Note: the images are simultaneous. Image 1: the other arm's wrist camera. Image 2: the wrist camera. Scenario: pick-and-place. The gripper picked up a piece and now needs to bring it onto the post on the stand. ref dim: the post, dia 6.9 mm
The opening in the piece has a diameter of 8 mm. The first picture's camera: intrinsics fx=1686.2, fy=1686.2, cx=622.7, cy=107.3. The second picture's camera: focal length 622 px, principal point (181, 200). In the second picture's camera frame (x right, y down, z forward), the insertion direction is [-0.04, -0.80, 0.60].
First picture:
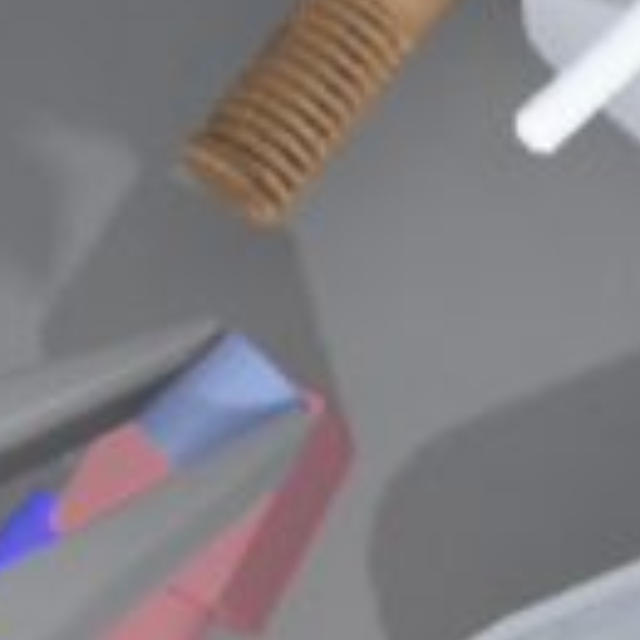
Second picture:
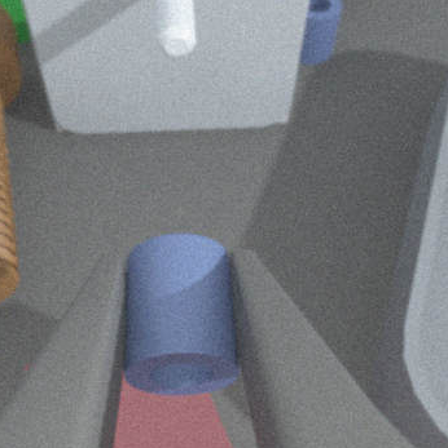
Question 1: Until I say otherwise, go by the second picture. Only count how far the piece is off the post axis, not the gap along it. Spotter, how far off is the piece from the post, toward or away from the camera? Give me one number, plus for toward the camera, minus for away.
-1 mm

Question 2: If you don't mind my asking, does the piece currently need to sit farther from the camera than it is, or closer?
closer

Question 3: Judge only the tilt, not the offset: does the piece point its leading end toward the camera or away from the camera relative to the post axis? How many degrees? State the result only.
toward, 1°

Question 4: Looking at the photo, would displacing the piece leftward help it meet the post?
No
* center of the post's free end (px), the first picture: (527, 138)
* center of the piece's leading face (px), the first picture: (272, 368)
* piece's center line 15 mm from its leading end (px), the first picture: (180, 453)
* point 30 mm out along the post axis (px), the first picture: (362, 293)
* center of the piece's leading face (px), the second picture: (178, 260)
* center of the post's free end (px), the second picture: (176, 46)
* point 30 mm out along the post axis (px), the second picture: (182, 174)
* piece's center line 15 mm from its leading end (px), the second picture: (181, 364)
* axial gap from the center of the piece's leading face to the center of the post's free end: 44 mm
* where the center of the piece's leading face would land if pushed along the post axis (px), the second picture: (170, 51)
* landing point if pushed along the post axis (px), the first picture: (521, 136)

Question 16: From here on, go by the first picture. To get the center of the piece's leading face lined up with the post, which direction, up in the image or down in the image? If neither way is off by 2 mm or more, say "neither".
neither

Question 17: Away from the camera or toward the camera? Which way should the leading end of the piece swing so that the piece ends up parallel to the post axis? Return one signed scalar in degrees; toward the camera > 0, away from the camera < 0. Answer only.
-1
